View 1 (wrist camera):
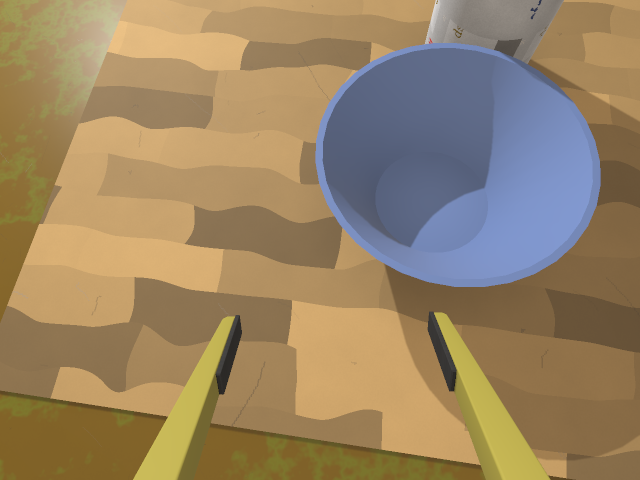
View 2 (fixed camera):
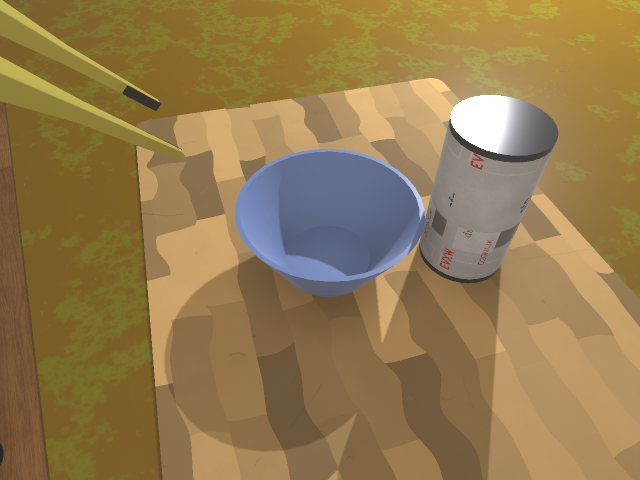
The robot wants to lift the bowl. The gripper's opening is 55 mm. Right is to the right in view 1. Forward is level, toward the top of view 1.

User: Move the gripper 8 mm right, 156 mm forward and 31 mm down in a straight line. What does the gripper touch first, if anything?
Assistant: Nothing
